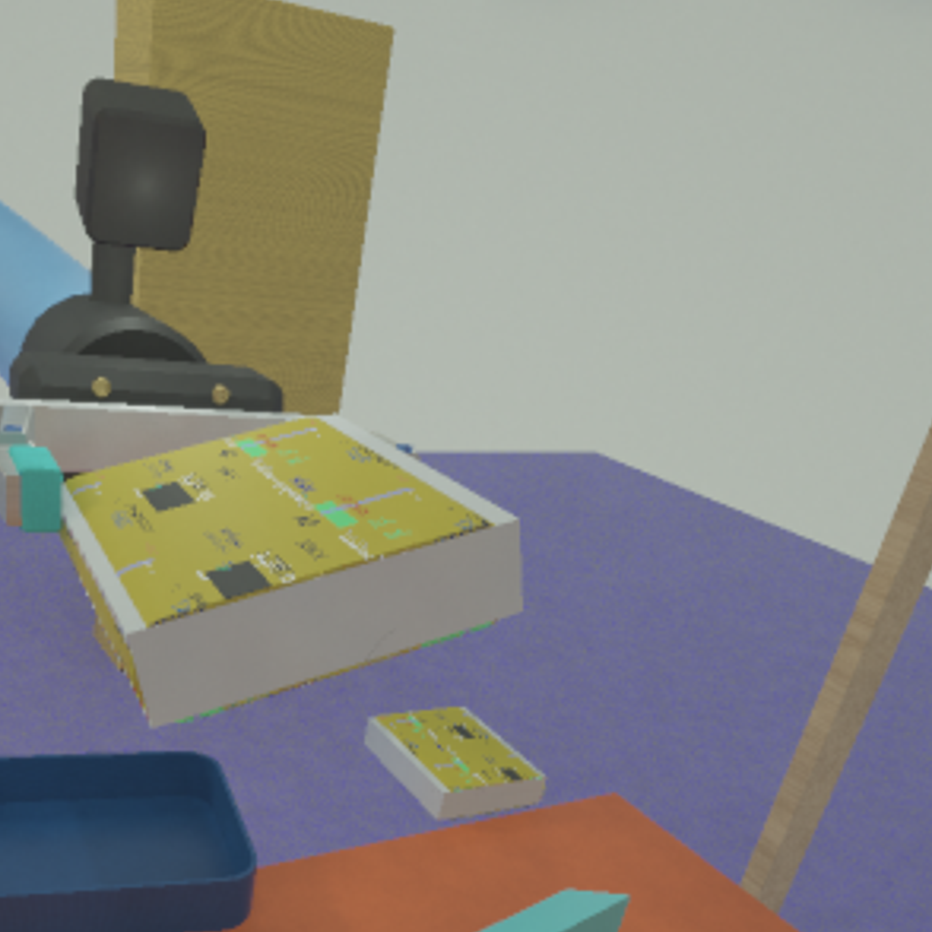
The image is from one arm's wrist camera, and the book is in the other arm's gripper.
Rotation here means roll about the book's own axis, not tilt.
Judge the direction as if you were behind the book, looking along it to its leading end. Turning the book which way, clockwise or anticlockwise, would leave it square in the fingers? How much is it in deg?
Anticlockwise, 16.2°

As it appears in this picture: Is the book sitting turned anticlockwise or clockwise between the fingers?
Anticlockwise

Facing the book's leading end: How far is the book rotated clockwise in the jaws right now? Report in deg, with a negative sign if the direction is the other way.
-16.2

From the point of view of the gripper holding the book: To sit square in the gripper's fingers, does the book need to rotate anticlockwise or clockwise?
Anticlockwise
